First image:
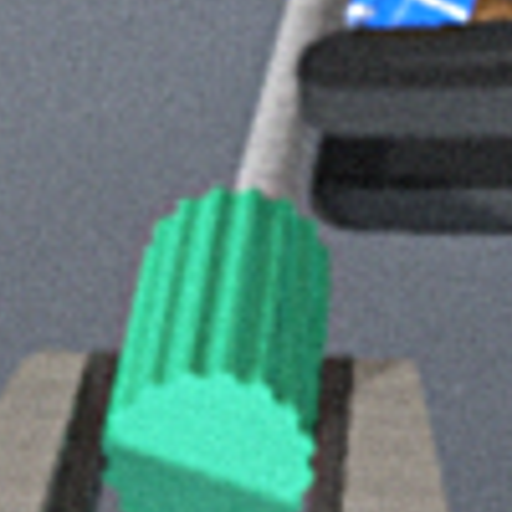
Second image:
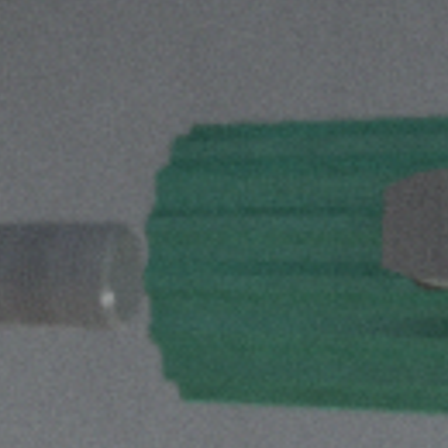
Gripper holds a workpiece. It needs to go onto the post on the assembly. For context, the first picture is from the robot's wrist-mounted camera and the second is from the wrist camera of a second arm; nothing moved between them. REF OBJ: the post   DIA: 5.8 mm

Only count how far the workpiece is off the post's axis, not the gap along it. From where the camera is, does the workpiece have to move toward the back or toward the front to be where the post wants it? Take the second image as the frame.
front

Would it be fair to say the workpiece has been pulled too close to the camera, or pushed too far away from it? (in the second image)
pushed

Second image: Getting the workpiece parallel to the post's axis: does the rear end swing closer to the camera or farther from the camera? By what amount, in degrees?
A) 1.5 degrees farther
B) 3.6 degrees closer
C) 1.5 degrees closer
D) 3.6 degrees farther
D
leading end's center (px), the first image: (238, 268)
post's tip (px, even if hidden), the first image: (260, 236)
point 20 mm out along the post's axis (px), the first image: (221, 390)
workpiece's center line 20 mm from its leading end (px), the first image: (213, 426)
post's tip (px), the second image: (128, 276)
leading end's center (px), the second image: (198, 264)
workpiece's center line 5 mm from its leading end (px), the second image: (291, 265)
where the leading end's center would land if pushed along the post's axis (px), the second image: (136, 264)
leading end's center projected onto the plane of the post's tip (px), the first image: (245, 243)

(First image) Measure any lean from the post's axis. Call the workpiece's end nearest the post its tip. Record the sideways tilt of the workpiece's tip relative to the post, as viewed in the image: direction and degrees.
Left, 3.3°

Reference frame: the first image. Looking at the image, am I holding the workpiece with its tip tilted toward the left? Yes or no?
Yes
